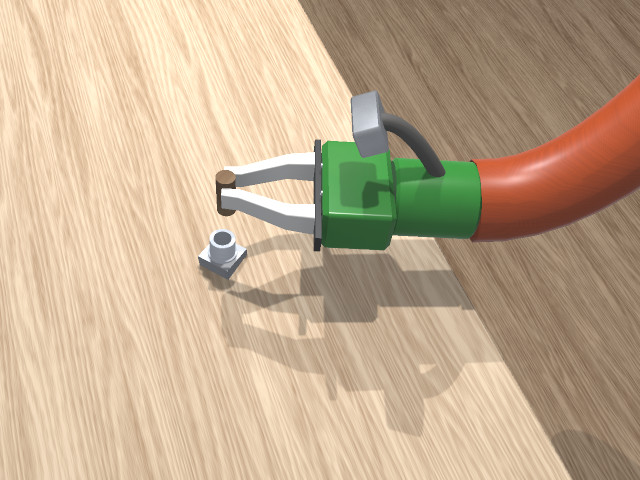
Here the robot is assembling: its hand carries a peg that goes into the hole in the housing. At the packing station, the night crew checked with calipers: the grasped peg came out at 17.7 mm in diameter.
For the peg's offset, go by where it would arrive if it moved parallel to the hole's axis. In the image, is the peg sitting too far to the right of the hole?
Yes

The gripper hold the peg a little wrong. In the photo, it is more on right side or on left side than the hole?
Right side

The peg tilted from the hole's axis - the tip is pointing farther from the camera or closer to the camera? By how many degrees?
2° farther

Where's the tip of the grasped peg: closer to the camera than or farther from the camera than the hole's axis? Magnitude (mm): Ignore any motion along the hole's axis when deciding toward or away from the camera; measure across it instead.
0 mm

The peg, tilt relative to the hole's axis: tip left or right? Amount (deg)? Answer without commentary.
1° right
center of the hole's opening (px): [222, 238]
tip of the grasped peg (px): [226, 209]
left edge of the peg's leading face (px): [217, 209]
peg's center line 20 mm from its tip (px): [226, 194]
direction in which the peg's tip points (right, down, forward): [-0.08, 0.63, 0.77]
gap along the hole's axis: 42 mm
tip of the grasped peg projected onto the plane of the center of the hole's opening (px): [226, 238]
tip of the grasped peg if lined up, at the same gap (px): [222, 208]
